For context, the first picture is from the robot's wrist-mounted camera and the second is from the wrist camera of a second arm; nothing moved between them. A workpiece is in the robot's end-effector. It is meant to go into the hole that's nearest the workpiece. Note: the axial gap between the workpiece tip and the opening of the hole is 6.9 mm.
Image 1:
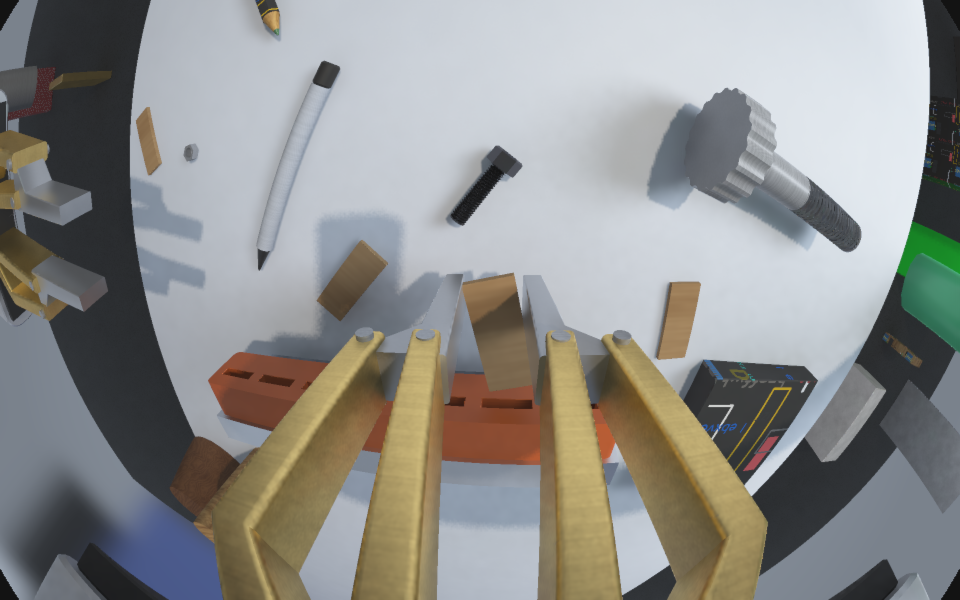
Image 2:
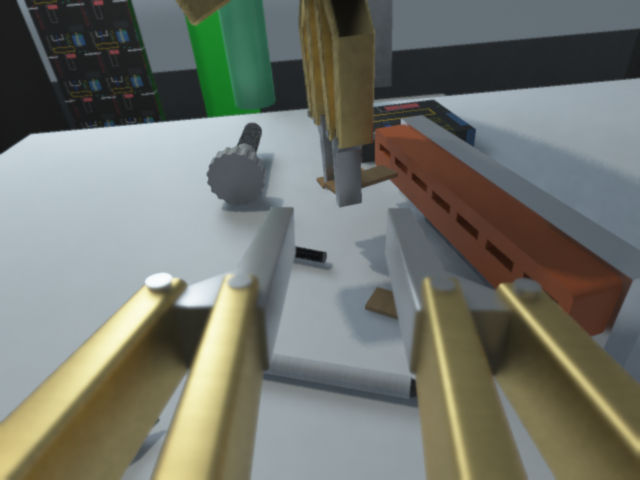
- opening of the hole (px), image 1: (506, 403)
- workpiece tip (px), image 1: (511, 386)
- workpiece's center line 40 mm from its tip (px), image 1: (491, 296)
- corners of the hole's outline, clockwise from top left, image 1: (482, 398), (531, 399), (532, 408), (481, 407)
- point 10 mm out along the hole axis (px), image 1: (507, 384)
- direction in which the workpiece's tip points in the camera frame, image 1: [0.22, 0.89, 0.40]
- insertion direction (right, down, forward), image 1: [0.01, 0.91, 0.43]
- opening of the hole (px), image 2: (400, 165)
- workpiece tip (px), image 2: (390, 170)
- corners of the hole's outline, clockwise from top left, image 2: (394, 156), (407, 167), (406, 175), (394, 163)
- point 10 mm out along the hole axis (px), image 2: (386, 168)
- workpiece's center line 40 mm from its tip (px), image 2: (339, 186)
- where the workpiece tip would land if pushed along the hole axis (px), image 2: (399, 168)
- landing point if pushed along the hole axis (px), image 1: (511, 398)

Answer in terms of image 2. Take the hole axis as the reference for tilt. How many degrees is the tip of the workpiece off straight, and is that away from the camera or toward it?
11°, away from the camera

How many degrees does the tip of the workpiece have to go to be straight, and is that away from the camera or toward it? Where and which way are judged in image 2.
11°, toward the camera

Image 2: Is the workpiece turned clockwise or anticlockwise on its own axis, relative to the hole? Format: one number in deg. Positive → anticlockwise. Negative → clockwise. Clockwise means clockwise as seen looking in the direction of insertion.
2

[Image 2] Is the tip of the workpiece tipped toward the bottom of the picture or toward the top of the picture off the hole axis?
up

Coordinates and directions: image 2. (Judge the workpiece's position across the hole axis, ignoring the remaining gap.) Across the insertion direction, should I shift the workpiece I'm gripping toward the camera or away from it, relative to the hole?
I should shift it toward the camera.

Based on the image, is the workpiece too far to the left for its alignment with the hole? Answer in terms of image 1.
No
